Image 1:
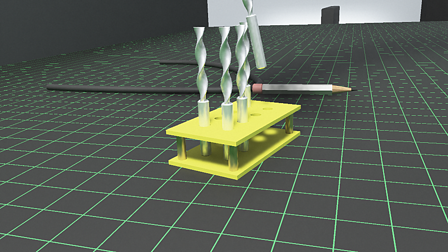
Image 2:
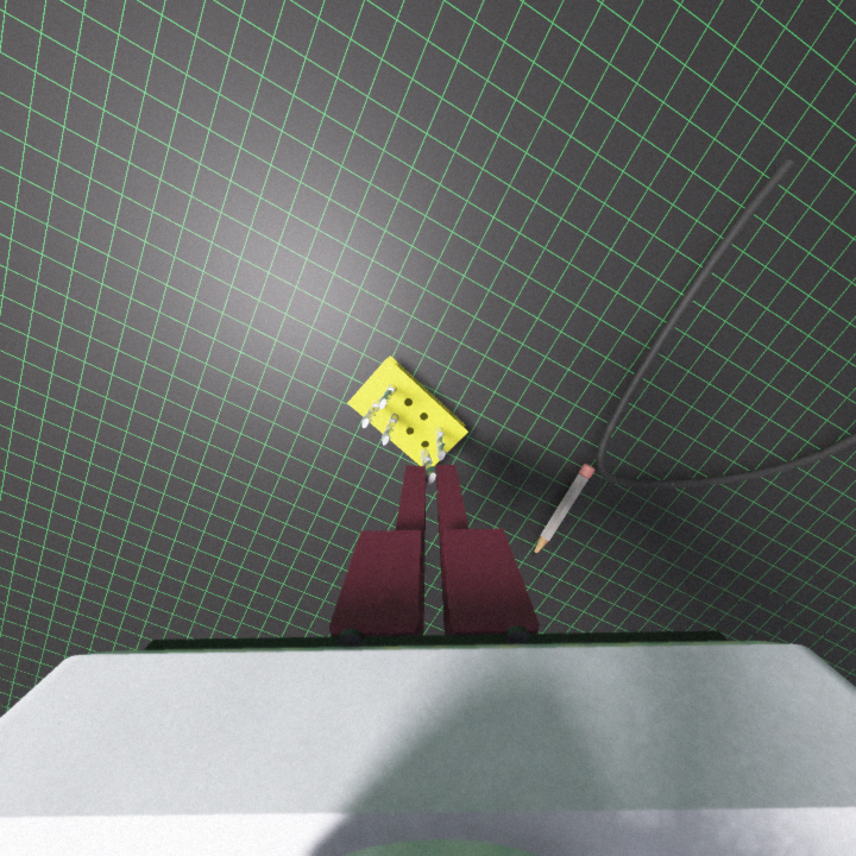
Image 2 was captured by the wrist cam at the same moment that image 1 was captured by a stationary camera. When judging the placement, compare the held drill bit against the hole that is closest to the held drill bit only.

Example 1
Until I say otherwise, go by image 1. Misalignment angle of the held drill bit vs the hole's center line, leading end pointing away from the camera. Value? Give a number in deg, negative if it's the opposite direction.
0

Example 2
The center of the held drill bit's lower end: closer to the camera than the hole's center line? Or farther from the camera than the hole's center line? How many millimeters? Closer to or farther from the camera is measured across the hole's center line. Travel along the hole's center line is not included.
1.0 mm closer

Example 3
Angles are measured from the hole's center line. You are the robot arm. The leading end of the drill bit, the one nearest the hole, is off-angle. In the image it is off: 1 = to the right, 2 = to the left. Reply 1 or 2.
1

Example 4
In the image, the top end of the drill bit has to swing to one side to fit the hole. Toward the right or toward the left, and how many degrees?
Toward the right, 11°
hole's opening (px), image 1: [267, 108]
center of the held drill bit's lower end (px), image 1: [261, 67]
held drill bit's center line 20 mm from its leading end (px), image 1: [255, 35]
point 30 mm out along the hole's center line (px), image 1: [267, 61]
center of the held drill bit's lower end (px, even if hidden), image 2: [424, 452]
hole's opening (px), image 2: [425, 444]
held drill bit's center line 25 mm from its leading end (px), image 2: [426, 459]
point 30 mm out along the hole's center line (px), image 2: [424, 459]
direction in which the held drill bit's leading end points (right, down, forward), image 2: [-0.06, -0.10, 0.99]
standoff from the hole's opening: 26.2 mm
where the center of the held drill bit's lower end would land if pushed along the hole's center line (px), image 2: [425, 440]
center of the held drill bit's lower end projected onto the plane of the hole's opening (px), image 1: [262, 109]
